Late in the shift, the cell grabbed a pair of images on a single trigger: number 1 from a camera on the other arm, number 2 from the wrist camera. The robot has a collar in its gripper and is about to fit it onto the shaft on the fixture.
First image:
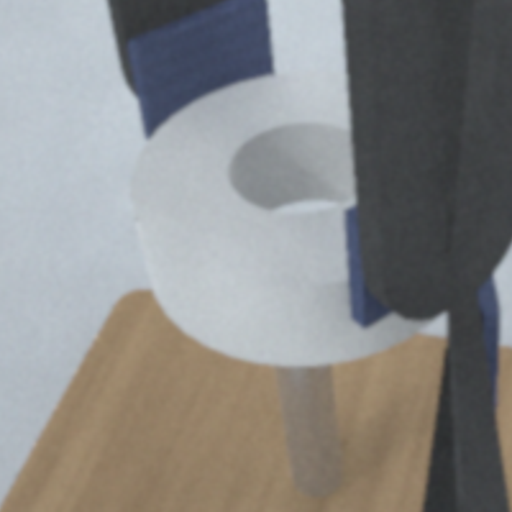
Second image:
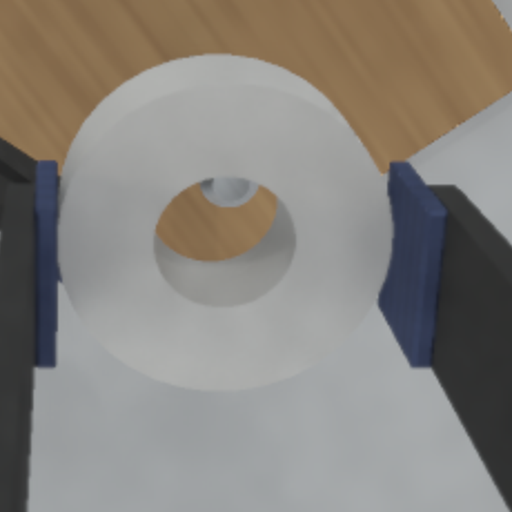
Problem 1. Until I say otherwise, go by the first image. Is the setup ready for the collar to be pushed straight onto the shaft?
Yes. It's lined up and straight, so slide it straight on.

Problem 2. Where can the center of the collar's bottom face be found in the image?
[309, 245]

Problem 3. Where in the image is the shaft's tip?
[289, 255]

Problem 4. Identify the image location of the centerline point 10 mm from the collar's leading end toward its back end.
[303, 180]

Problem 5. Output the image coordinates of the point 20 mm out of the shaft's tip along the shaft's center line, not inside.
[274, 122]

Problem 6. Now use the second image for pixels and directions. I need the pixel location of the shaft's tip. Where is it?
[231, 184]

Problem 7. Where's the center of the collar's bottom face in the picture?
[212, 201]

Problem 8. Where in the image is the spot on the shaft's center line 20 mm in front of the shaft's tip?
[255, 252]

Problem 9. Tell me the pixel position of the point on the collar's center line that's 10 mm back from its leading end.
[222, 235]

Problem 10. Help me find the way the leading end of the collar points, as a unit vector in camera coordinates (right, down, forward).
[0.01, -0.26, 0.97]

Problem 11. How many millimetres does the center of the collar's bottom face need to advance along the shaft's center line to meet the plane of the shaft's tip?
2.7 mm

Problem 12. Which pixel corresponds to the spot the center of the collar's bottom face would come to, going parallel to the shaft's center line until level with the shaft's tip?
[209, 193]

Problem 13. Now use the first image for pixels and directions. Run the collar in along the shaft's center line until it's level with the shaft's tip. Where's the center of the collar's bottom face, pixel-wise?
[311, 261]

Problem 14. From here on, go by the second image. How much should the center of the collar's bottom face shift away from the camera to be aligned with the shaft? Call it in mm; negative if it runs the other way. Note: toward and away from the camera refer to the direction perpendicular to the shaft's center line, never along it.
-0.3

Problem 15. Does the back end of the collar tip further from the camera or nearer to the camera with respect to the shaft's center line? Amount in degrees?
0°
